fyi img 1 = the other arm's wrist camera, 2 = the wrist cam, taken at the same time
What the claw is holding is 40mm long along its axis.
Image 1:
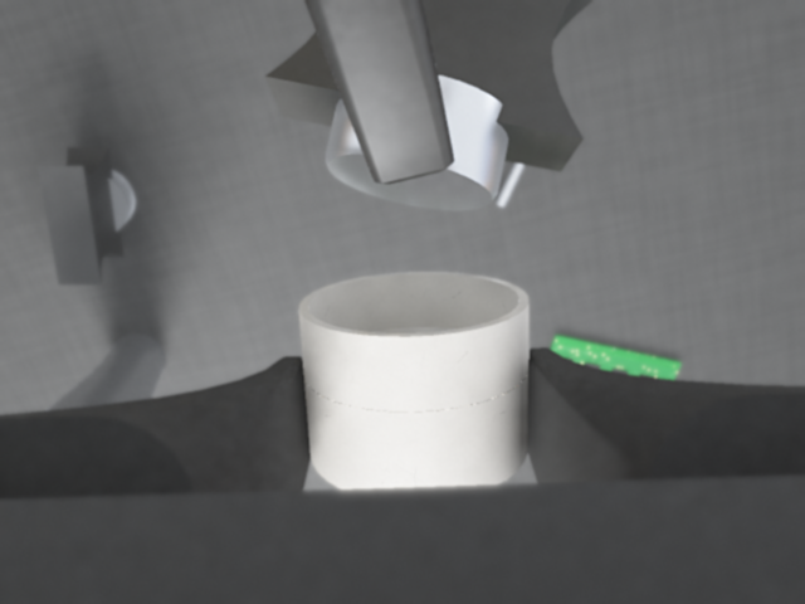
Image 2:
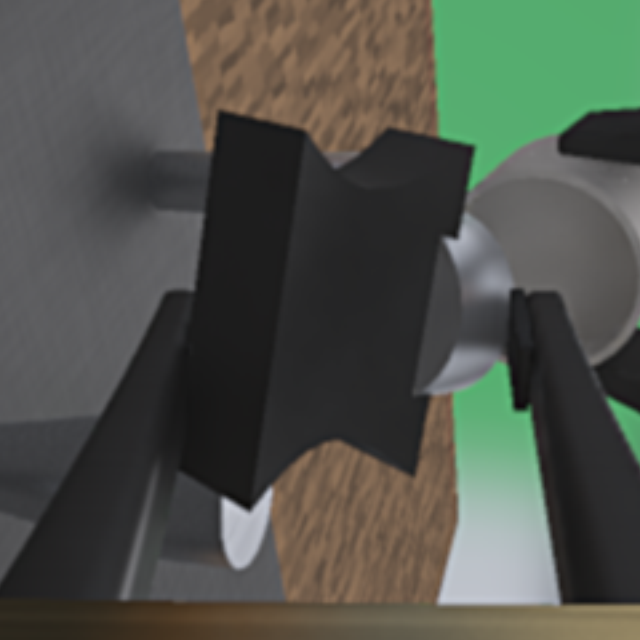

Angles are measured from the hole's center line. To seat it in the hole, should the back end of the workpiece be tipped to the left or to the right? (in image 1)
left
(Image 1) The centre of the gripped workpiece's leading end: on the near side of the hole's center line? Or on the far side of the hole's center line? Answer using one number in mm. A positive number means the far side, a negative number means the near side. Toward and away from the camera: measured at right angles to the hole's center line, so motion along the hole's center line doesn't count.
10.1
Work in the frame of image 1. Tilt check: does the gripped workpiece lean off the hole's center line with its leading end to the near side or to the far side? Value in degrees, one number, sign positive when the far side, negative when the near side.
-24
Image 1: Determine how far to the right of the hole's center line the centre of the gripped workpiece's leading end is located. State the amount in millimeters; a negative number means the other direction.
0.1
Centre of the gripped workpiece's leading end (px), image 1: [409, 184]
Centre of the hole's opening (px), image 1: [413, 299]
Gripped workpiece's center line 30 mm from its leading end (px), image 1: [447, 5]
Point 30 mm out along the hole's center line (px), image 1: [405, 90]
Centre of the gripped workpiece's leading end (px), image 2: [444, 300]
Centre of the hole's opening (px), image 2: [538, 274]
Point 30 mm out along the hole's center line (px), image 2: [481, 347]
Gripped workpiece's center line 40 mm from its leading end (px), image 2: [234, 310]
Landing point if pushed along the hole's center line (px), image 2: [476, 265]
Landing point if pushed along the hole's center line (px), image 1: [413, 282]
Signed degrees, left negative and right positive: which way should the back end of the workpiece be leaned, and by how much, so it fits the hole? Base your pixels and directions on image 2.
+23°
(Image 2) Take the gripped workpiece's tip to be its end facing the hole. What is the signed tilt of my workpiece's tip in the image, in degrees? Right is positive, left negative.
23°
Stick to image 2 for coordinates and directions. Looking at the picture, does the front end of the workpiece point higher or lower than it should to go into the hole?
lower
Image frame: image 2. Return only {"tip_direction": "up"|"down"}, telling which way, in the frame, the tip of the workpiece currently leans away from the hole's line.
{"tip_direction": "down"}
